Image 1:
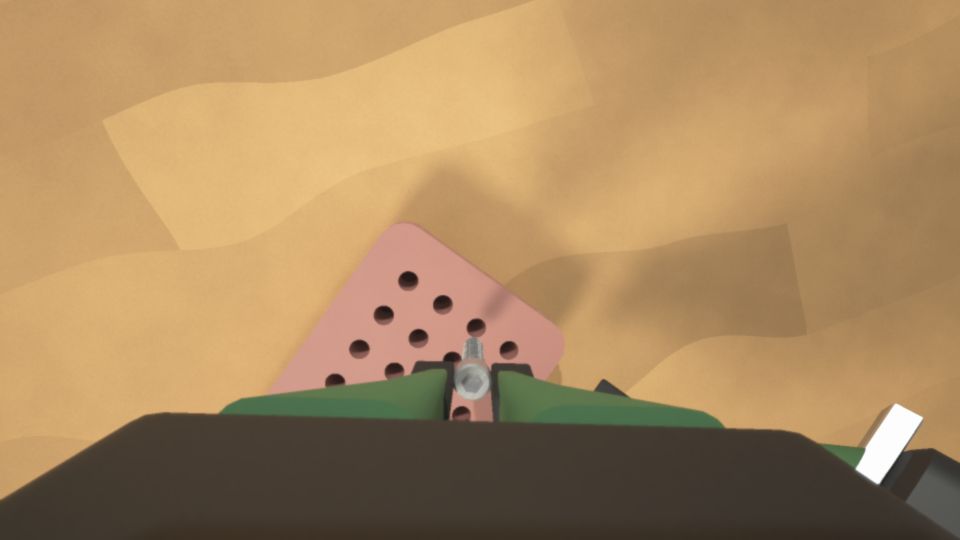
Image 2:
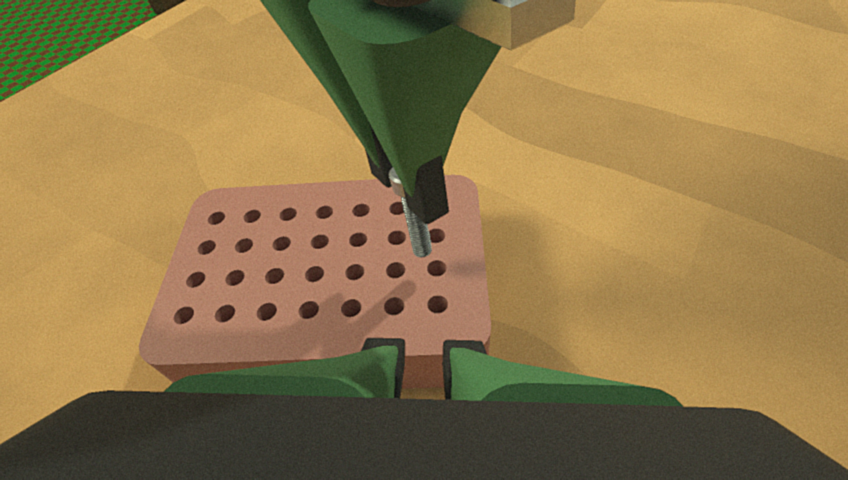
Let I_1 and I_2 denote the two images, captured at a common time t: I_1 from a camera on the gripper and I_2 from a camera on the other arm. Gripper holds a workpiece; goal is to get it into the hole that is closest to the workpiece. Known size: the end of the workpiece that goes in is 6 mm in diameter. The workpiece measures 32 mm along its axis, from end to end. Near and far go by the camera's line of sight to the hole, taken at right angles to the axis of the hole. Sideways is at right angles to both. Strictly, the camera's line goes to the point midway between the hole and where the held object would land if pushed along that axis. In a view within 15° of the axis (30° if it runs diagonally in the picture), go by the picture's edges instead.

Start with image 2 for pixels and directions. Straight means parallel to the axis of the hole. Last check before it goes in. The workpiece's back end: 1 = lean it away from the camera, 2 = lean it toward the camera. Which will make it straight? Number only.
2
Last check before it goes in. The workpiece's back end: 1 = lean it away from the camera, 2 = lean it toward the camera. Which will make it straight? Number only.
2
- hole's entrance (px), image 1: (476, 327)
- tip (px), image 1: (473, 346)
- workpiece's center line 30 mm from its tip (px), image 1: (472, 380)
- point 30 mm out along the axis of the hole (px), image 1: (490, 356)
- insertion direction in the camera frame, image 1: [-0.11, -0.12, 0.99]
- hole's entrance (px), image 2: (436, 268)
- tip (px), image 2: (422, 251)
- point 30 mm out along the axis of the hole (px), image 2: (430, 206)
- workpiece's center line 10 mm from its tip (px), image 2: (418, 228)
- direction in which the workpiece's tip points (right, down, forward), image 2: [0.13, 0.69, 0.71]
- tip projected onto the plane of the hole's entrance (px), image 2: (425, 268)
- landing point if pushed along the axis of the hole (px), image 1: (469, 337)
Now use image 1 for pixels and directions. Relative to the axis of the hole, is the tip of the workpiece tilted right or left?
right
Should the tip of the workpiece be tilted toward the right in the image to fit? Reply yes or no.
no
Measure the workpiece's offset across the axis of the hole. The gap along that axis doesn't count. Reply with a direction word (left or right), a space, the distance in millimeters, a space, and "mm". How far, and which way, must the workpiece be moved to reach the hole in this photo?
right 3.2 mm
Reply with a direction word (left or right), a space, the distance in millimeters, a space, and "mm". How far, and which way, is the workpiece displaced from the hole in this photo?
left 3.2 mm
